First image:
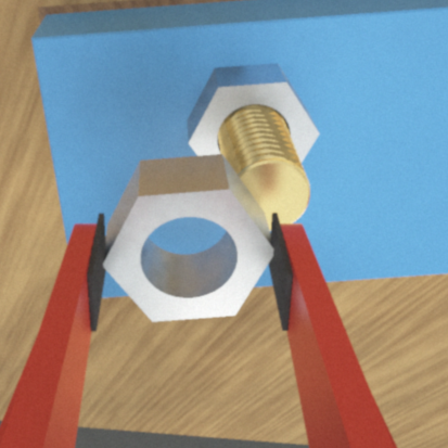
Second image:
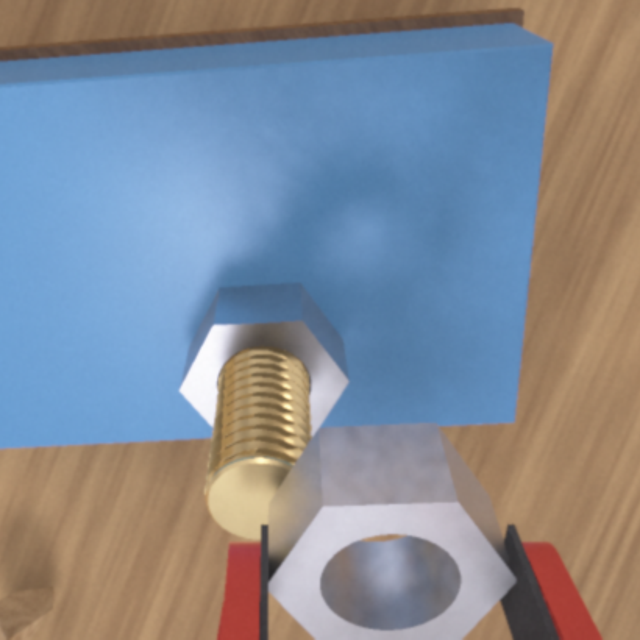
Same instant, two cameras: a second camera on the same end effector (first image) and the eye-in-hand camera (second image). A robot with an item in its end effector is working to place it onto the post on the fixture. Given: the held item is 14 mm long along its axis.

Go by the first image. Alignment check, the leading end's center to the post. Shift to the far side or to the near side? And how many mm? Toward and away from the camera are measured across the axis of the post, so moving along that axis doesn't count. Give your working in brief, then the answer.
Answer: The first image: leading end at (185, 217), post at (270, 197)
The second image: leading end at (377, 498), post at (259, 502)
Let g be the gap along the axis, d the offset away from the first image's camera, and s the offset to the right in the first image
s ≈ -16.3 mm
In the first image it looks -0.4 mm out along the axis: 0.51 g + 0.86 d + 0.11 s = -0.4
In the second image it looks -1.1 mm out along the axis: 0.71 g - 0.69 d + 0.14 s = -1.1
Solving: g = 2.1 mm, d = 0.4 mm
Answer: 0.4 mm to the near side
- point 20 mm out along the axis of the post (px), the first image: (287, 257)
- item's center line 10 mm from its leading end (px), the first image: (188, 247)
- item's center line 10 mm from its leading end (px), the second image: (386, 559)
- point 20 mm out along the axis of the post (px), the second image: (255, 633)
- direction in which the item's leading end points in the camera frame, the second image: [0.03, -0.45, 0.89]
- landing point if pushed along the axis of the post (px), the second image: (375, 487)
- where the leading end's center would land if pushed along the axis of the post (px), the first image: (185, 211)
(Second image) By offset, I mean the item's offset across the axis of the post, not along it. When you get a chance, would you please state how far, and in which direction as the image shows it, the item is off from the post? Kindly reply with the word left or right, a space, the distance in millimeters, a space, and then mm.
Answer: right 16.2 mm
